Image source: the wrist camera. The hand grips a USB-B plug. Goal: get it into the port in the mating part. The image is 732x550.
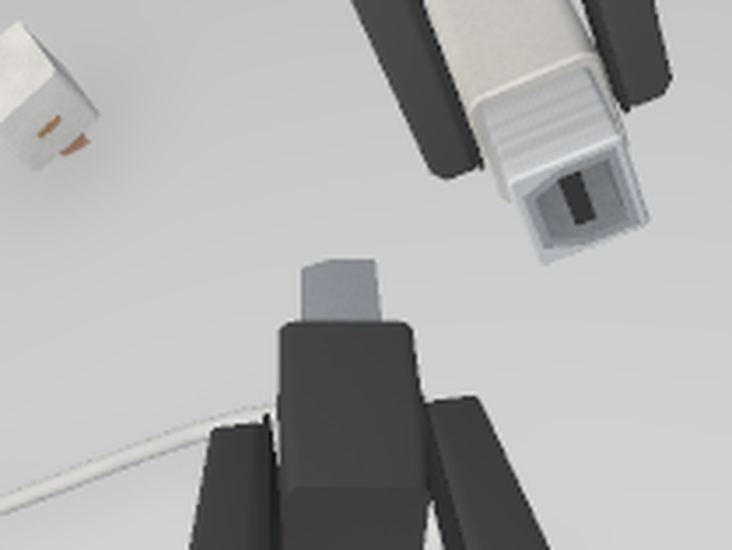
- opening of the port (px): (580, 204)
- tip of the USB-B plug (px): (336, 287)
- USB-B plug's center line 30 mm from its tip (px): (353, 511)
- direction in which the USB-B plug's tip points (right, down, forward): [0.01, -0.68, 0.73]
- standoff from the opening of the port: 2.2 mm
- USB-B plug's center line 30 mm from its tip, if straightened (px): (378, 513)
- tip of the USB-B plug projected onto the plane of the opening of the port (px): (334, 274)

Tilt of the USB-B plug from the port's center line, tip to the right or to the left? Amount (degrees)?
right, 4 degrees

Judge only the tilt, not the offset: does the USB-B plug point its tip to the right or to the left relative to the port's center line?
right

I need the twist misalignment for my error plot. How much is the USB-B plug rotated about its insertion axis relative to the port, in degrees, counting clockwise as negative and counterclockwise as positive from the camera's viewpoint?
-25°

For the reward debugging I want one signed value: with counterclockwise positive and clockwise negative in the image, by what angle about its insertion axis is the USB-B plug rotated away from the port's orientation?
-25°
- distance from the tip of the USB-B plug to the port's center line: 25.7 mm
